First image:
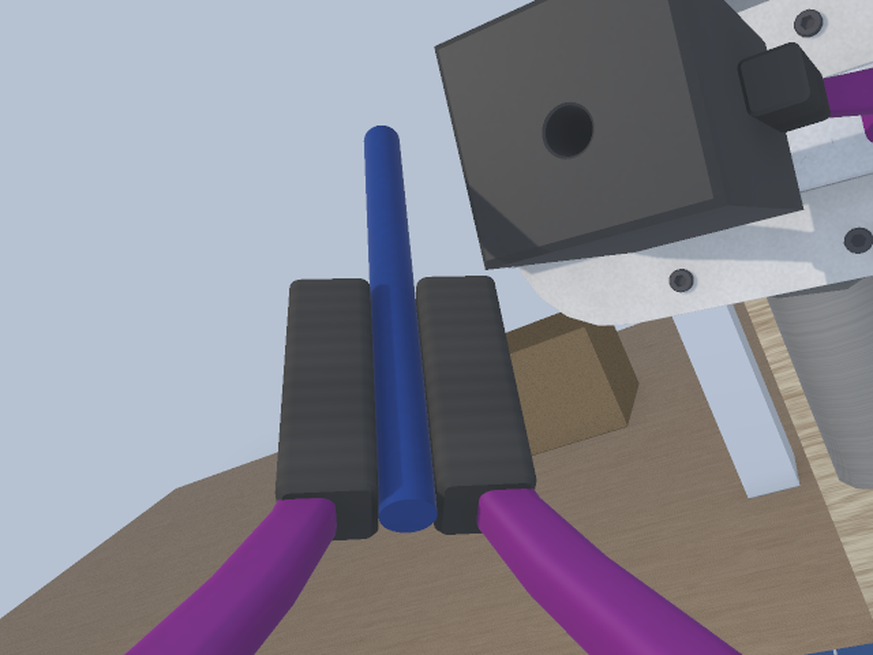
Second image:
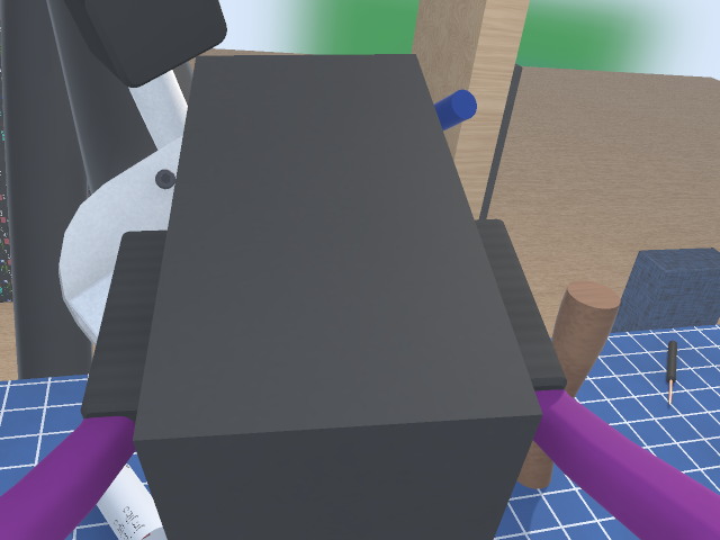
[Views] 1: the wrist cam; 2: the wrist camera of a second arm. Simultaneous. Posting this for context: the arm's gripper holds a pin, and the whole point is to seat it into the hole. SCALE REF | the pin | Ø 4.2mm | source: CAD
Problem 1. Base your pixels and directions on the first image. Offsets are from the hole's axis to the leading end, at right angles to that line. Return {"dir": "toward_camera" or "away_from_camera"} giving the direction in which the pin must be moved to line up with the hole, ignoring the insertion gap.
{"dir": "toward_camera"}
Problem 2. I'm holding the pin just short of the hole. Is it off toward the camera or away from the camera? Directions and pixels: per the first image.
It's off away from the camera.
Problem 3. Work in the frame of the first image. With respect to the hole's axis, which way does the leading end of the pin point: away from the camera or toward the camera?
Away
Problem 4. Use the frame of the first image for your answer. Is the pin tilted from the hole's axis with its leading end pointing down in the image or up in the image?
Up
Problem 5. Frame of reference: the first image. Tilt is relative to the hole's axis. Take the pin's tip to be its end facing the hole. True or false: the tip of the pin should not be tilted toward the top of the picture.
True
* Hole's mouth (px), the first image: [567, 130]
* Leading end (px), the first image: [381, 141]
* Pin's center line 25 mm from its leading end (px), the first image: [391, 279]
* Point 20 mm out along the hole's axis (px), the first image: [475, 109]
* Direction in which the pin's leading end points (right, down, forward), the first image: [-0.09, -0.68, 0.72]
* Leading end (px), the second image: [464, 104]
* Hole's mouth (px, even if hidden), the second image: [309, 149]
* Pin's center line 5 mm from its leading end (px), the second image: [445, 114]
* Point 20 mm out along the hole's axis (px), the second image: [303, 80]
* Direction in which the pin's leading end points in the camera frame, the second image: [0.42, -0.07, -0.91]
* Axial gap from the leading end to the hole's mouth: 1.7 mm
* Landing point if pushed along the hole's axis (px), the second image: [467, 110]
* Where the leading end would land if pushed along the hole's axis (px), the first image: [389, 142]
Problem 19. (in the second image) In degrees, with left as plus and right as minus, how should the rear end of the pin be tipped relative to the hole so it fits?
-30°
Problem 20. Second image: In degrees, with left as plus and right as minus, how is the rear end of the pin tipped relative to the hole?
+30°
